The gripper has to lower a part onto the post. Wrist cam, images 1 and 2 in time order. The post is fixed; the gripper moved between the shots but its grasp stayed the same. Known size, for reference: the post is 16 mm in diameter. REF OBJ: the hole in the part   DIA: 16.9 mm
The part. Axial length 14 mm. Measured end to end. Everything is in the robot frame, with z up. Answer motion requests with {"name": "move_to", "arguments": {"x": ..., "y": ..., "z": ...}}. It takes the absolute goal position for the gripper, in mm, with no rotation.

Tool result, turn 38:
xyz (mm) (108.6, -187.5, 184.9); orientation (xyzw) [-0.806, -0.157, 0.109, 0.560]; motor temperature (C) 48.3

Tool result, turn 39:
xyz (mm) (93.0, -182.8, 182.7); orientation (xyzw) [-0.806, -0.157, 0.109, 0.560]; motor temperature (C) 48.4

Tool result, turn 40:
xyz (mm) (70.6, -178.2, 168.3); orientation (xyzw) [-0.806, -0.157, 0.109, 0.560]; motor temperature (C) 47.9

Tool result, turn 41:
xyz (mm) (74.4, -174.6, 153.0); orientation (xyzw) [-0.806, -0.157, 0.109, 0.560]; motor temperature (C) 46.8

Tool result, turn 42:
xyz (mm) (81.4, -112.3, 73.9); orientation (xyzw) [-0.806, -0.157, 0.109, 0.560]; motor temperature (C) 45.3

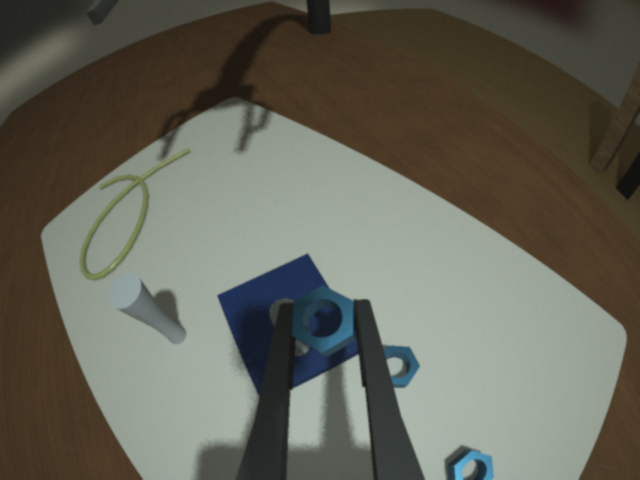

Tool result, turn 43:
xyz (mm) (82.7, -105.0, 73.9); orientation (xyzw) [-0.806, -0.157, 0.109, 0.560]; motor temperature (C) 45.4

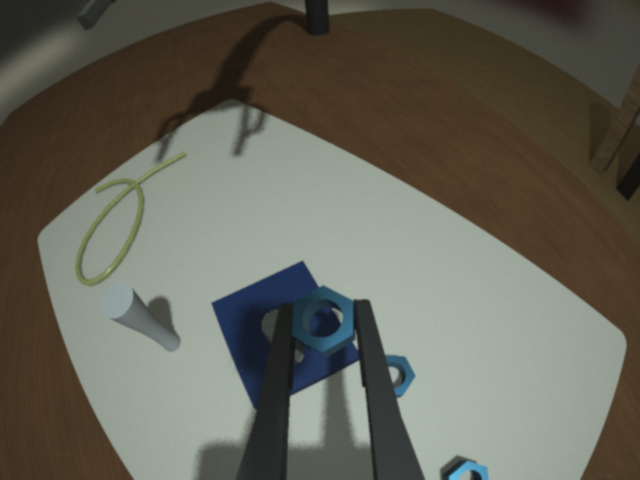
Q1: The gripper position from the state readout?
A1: (82.7, -105.0, 73.9)

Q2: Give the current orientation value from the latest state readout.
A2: [-0.806, -0.157, 0.109, 0.560]
